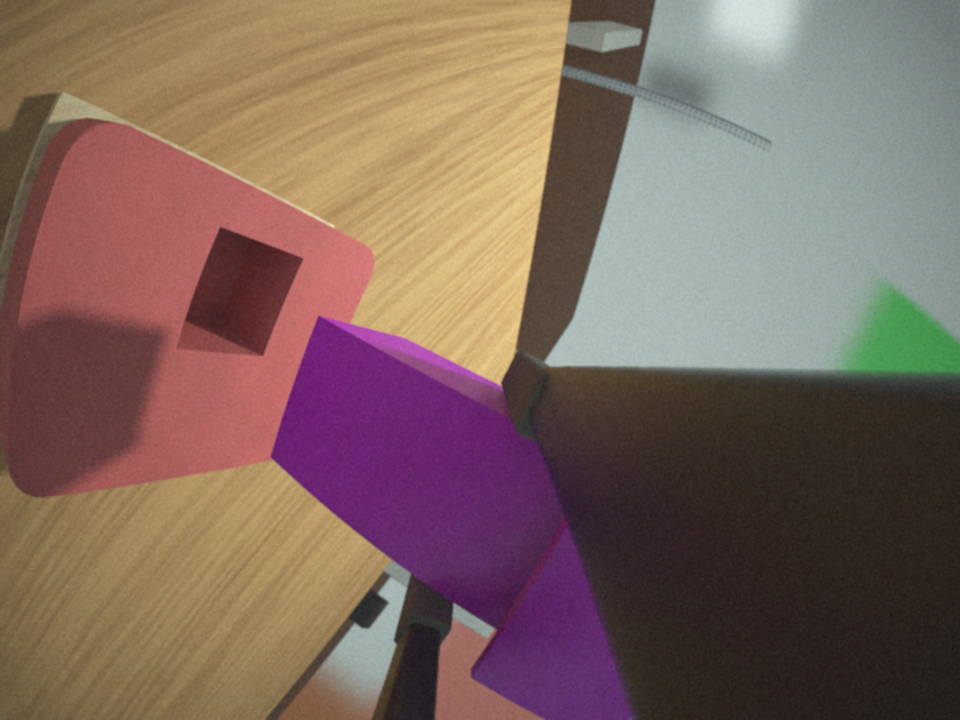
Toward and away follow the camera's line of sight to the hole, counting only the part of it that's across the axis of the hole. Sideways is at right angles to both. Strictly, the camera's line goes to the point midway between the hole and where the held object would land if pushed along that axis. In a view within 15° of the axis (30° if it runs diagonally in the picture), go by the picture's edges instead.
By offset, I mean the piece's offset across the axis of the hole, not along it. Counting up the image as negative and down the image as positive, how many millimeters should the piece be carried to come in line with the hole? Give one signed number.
-4.9 mm

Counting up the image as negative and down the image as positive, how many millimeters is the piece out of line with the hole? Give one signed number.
+4.9 mm

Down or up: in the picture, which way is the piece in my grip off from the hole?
down

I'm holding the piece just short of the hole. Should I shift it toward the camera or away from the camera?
I should shift it toward the camera.

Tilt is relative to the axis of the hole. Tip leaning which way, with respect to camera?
Away from the camera.

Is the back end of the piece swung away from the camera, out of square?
No
